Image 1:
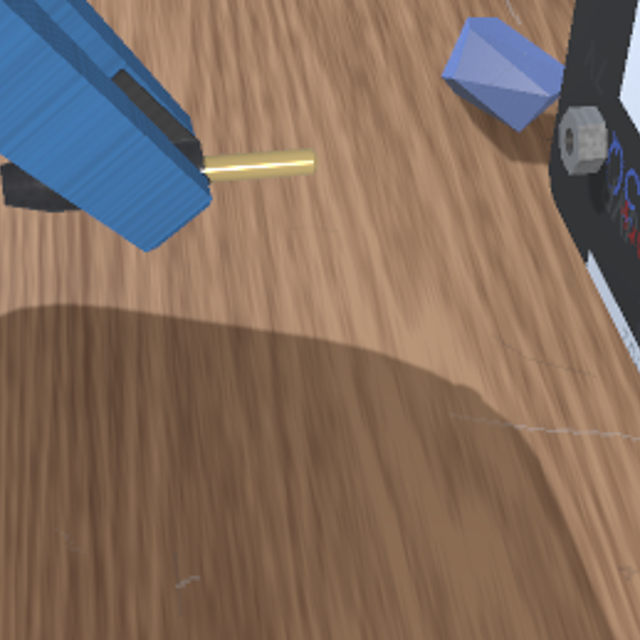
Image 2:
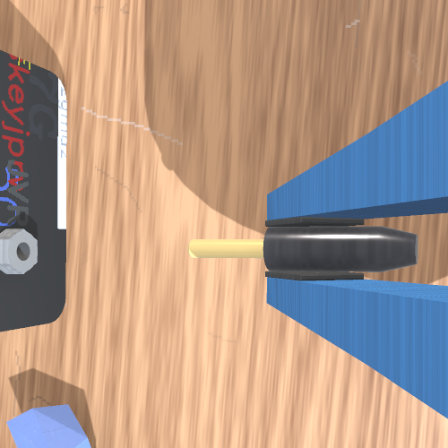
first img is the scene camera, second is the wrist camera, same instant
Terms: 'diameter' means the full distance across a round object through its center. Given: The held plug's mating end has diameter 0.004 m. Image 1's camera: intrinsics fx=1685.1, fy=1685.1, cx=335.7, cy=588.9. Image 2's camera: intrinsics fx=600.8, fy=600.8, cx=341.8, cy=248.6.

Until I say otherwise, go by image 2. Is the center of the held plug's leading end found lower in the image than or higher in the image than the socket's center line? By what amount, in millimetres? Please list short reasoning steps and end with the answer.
Leading end at (190, 248), socket at (23, 251)
Gap along the axis ≈ 41.9 mm
Pushed straight in, it lands at (21, 247)
Its miss has a component of 3.6 px toward the top of the picture
Scale that way ≈ 4.36 px/mm
Offset = 3.6 / 4.36 = 0.8 mm
Answer: 0.8 mm higher

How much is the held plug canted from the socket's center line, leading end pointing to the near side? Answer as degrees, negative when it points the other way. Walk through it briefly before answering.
If it were straight, the held plug would be seen about 64° from end-on
It's seen about 64° from end-on
Its rear end leans 64 - 64 = 0°
Answer: 0

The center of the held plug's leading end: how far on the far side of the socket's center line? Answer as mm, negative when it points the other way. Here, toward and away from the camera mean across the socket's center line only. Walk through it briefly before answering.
Image 2: leading end at (190, 248), socket at (23, 251)
Image 1: leading end at (315, 160), socket at (569, 141)
Let g be the gap along the axis, d the offset away from image 2's camera, and s the offset downward in image 2
s ≈ -0.8 mm
In image 2 it looks 31.6 mm out along the axis: 0.77 g + 0.64 d = 31.6
In image 1 it looks -0.1 mm across the axis (down is positive): 0.83 d - 0.56 s = -0.1
Solving: g = 41.6 mm, d = -0.7 mm
Answer: -0.7
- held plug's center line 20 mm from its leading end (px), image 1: (188, 170)
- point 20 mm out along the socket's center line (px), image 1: (449, 151)
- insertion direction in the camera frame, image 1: [0.98, -0.12, 0.18]
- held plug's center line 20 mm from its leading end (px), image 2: (279, 248)
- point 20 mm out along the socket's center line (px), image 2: (101, 251)
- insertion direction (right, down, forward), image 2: [-0.98, 0.00, 0.21]
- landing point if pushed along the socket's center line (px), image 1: (571, 140)
